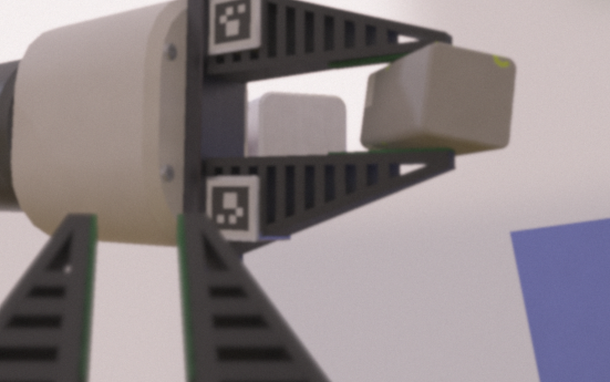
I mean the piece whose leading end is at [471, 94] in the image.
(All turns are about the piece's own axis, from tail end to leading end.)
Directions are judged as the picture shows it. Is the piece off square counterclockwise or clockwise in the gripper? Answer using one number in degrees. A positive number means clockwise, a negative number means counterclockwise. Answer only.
9
